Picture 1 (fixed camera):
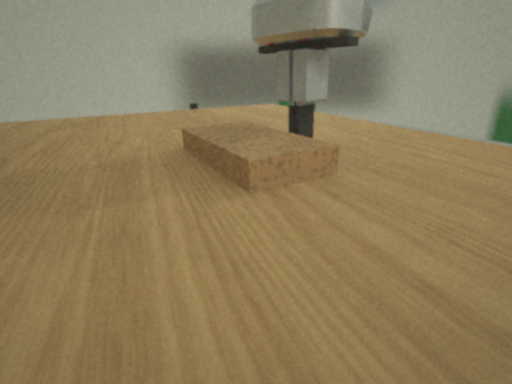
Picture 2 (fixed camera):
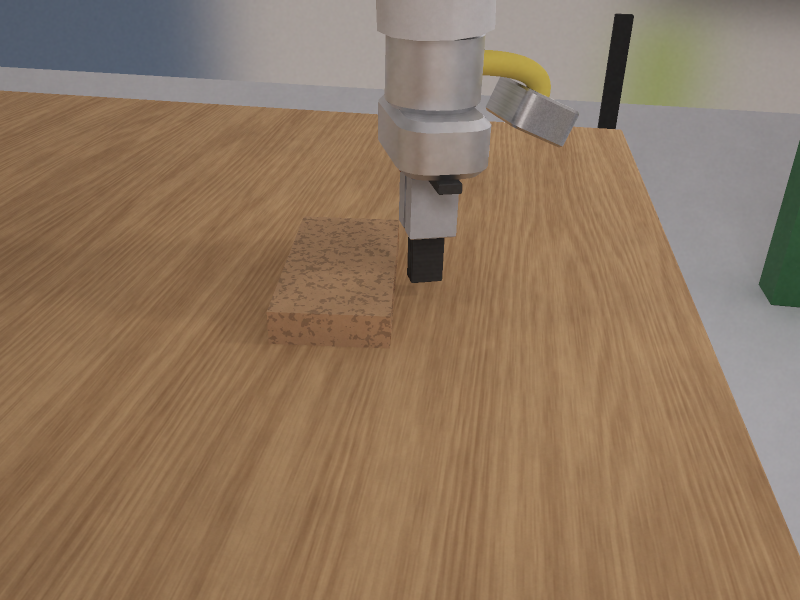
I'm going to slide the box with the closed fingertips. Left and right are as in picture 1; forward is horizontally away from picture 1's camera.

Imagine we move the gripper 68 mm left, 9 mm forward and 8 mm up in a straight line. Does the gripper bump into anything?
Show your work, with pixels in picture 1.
Path of the gripper's tip: (300, 139) to (225, 130)
Height above the table: 11 mm to 19 mm
After 10 mm, a finger hits the box at (277, 138).
Answer: Yes
